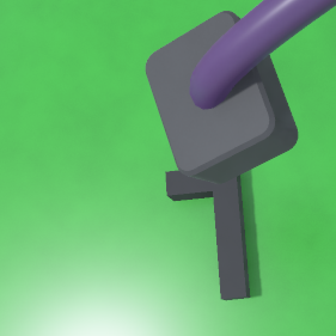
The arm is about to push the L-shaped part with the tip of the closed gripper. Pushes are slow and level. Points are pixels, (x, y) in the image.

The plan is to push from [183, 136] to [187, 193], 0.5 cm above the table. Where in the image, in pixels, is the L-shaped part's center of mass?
[220, 220]

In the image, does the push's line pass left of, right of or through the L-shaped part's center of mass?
Left of it

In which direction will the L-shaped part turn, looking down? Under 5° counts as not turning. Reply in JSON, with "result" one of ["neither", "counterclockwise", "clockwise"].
{"result": "counterclockwise"}
